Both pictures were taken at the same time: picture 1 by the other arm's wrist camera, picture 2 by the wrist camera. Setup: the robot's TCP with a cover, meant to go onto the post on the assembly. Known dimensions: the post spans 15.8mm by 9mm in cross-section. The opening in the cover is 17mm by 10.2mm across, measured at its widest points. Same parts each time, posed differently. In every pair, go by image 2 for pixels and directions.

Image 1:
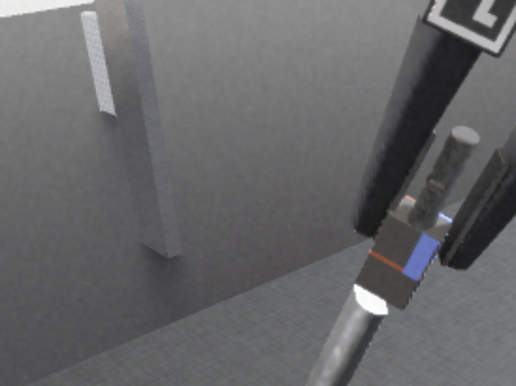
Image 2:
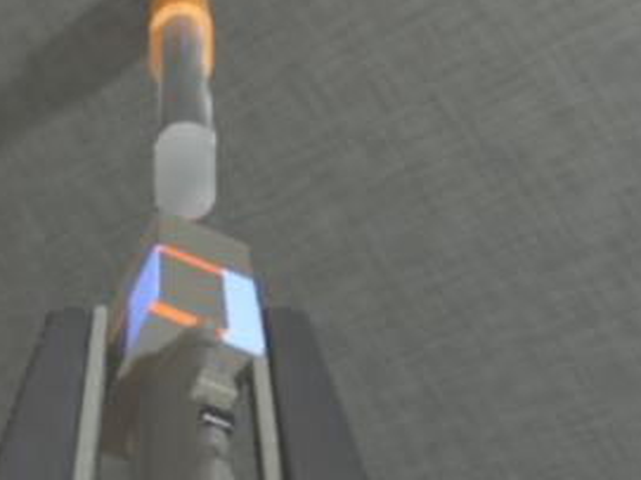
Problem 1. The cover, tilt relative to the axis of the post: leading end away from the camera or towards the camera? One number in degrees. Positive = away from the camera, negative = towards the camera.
0

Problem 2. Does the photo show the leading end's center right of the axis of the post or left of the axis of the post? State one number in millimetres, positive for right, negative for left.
-2.1

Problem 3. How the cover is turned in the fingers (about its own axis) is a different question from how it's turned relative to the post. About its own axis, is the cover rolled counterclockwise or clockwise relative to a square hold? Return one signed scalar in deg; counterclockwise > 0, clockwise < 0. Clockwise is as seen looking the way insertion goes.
-24

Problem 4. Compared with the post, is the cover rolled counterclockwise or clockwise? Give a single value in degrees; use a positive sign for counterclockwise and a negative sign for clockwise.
-24
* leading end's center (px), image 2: [173, 288]
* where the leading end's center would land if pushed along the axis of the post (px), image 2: [173, 244]
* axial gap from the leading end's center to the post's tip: 10.6 mm

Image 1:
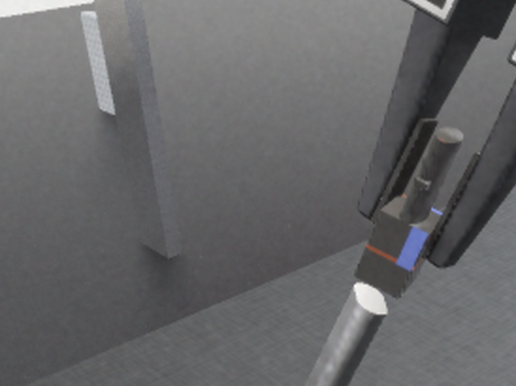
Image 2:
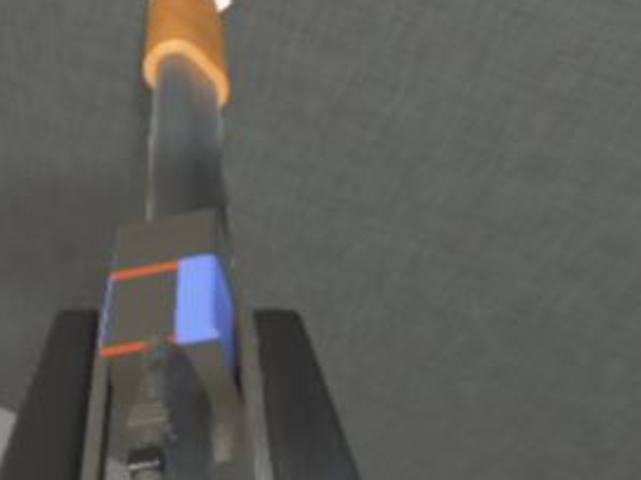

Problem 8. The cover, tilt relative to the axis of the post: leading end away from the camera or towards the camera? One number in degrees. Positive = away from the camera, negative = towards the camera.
-2

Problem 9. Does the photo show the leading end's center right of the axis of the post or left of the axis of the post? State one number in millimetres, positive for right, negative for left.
-0.7

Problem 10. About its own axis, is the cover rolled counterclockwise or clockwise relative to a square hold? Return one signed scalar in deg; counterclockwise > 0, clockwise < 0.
15

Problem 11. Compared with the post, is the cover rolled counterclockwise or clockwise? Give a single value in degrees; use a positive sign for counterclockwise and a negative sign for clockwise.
-26
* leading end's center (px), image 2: [185, 274]
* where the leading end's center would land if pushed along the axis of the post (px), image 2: [185, 244]
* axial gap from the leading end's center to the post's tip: 6.0 mm

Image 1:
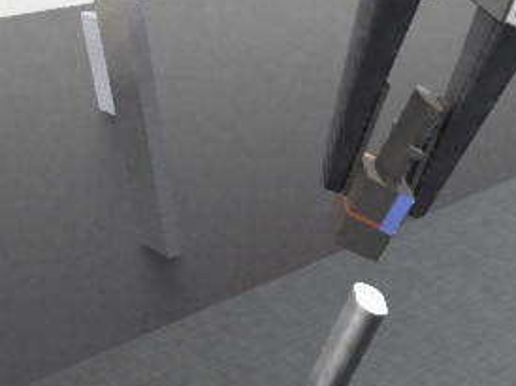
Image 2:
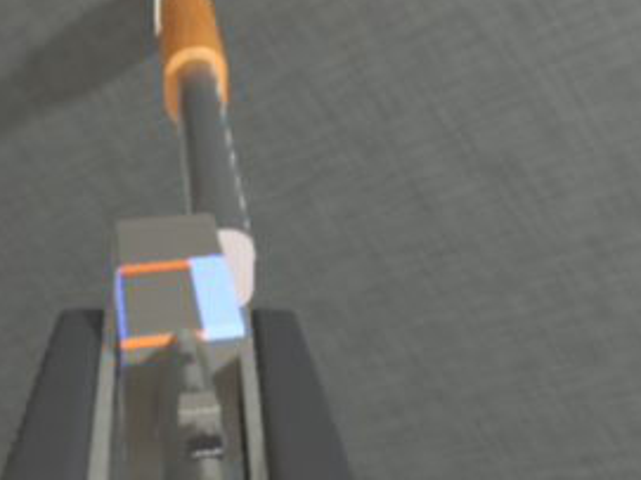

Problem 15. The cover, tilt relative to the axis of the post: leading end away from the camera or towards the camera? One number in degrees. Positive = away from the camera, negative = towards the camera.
0

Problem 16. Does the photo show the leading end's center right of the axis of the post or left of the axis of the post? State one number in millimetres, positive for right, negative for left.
-9.0

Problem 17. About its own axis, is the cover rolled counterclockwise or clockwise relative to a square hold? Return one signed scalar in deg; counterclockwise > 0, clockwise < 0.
0

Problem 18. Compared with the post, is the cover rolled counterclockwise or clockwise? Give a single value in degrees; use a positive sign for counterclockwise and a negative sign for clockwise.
0
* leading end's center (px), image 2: [163, 277]
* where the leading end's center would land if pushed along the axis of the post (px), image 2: [160, 223]
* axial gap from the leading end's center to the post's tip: 11.0 mm

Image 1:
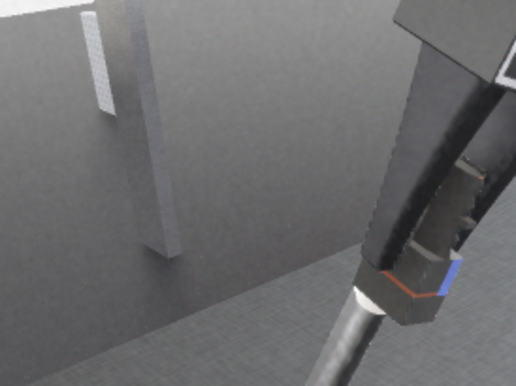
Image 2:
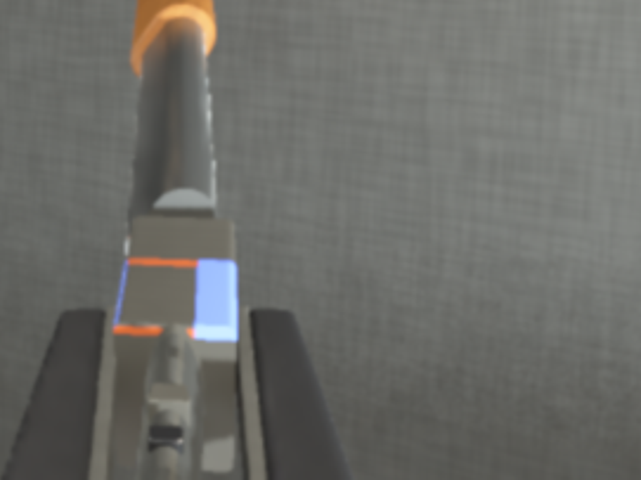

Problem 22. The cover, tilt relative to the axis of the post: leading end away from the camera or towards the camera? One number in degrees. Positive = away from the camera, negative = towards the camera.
3

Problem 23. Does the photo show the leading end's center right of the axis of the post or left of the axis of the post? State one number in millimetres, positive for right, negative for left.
1.7

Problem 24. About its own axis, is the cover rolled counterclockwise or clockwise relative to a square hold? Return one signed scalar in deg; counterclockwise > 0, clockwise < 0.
0

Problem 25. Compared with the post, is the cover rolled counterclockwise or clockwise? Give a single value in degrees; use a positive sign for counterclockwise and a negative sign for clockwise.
35
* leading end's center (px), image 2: [183, 280]
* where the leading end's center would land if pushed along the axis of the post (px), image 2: [182, 267]
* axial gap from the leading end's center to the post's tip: 2.6 mm

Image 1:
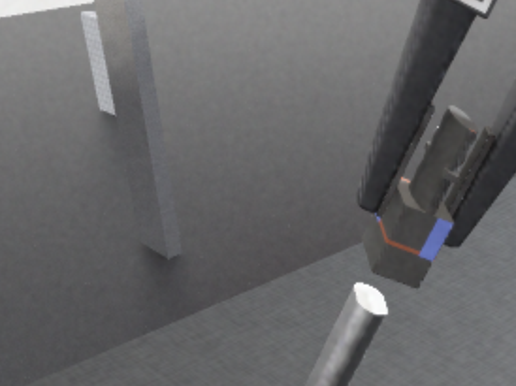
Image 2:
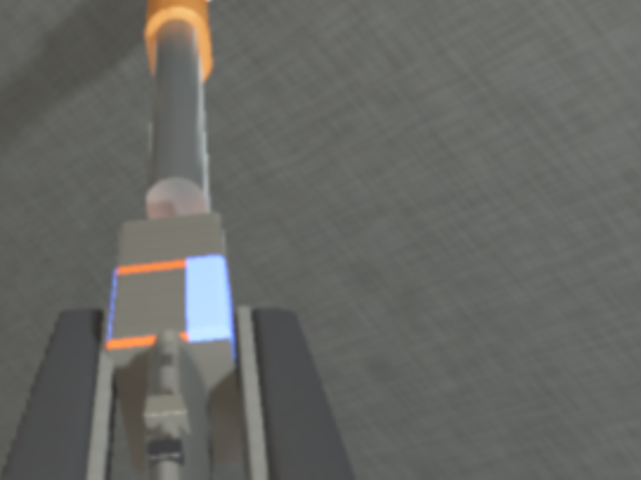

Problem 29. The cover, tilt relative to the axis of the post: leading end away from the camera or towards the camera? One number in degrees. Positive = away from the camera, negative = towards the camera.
0

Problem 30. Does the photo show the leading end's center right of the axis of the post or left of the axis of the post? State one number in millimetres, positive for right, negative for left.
0.1

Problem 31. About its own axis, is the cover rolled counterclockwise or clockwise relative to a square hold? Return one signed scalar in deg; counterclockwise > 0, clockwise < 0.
8

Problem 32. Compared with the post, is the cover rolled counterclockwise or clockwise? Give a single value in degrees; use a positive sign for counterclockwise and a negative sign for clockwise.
0
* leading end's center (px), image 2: [179, 277]
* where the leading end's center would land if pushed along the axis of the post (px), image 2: [179, 221]
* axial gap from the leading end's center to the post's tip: 11.5 mm

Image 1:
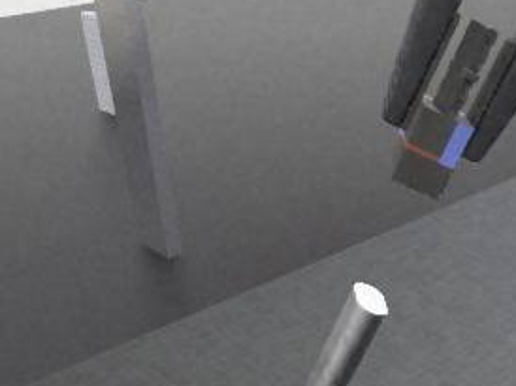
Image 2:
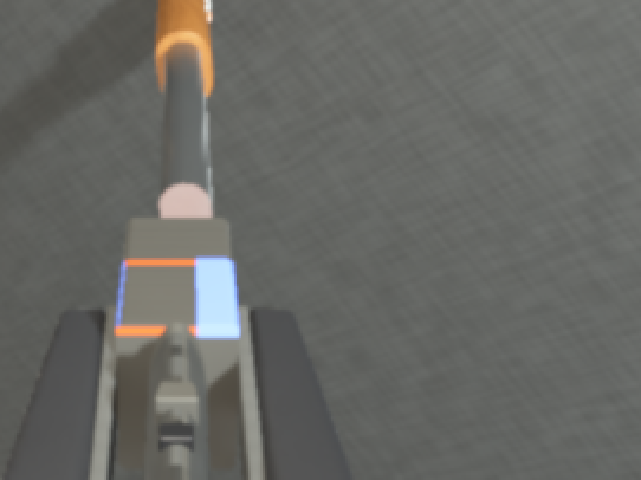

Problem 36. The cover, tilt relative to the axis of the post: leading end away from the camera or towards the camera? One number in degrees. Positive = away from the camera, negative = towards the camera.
3

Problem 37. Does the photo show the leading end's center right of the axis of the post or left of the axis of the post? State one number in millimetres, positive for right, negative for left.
-1.5

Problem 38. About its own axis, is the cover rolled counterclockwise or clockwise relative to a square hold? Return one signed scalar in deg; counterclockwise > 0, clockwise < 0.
0

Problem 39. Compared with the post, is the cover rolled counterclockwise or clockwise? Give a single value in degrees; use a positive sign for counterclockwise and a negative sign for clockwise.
-7
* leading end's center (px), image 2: [177, 281]
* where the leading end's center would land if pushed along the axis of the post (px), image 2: [177, 152]
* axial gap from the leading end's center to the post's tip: 30.2 mm
